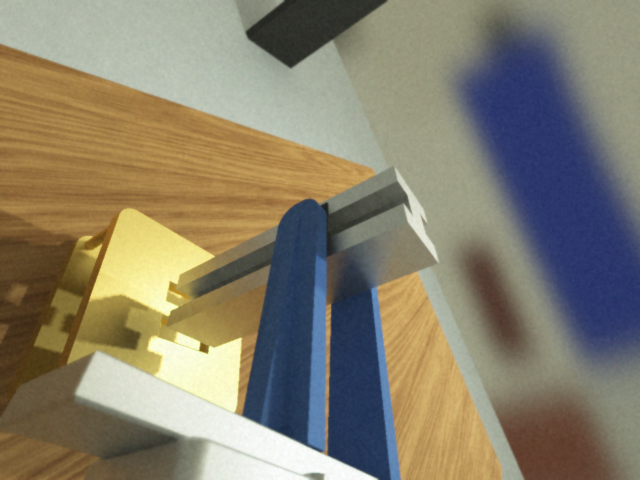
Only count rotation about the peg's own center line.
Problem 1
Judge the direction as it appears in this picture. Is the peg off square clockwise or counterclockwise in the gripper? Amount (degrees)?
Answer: 6 deg counterclockwise
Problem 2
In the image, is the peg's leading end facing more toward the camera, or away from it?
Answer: away
